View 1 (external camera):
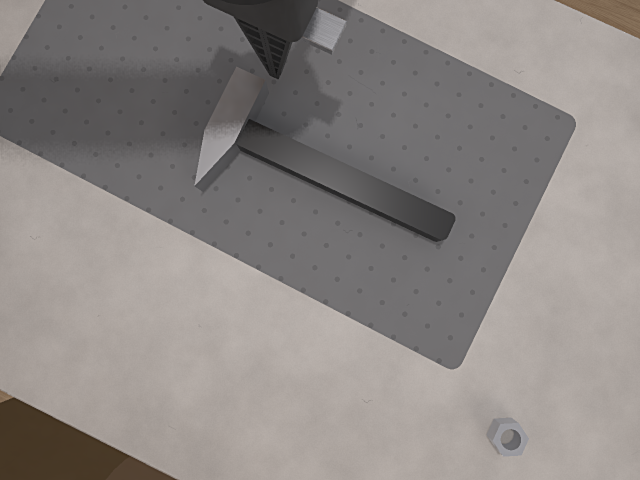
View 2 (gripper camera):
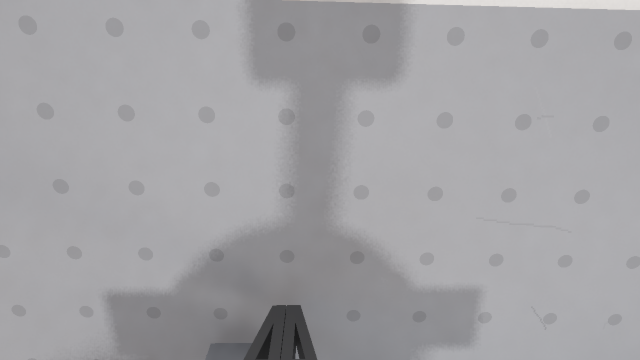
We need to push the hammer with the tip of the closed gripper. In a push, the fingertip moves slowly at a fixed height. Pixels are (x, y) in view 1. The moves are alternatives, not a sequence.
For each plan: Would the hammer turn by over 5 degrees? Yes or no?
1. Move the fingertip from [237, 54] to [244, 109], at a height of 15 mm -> No
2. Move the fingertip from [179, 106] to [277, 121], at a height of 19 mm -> Yes
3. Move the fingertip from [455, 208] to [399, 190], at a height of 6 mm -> No
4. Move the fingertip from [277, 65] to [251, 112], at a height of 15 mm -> No
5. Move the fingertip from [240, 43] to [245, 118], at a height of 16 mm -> No
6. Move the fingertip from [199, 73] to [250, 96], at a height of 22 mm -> Yes
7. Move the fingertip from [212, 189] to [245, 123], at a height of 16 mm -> No
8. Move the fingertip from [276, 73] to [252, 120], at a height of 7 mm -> No
